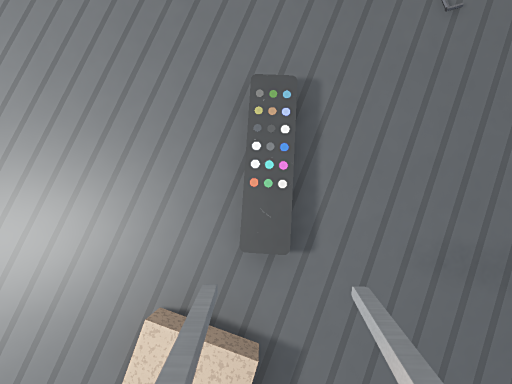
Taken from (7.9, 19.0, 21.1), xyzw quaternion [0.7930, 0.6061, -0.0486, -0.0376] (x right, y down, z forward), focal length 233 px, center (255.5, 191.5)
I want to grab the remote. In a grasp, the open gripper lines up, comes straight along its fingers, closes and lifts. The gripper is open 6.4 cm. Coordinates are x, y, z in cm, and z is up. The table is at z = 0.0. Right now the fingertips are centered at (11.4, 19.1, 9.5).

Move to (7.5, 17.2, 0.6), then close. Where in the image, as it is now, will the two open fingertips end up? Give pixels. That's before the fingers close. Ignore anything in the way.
(206, 220) and (279, 221)

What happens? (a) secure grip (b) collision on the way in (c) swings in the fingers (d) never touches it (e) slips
b

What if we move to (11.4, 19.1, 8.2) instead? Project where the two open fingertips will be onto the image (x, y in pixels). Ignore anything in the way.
(222, 281) and (342, 283)

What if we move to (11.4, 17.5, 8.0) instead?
(195, 287) and (313, 289)

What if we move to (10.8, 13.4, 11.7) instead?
(63, 328) and (225, 331)
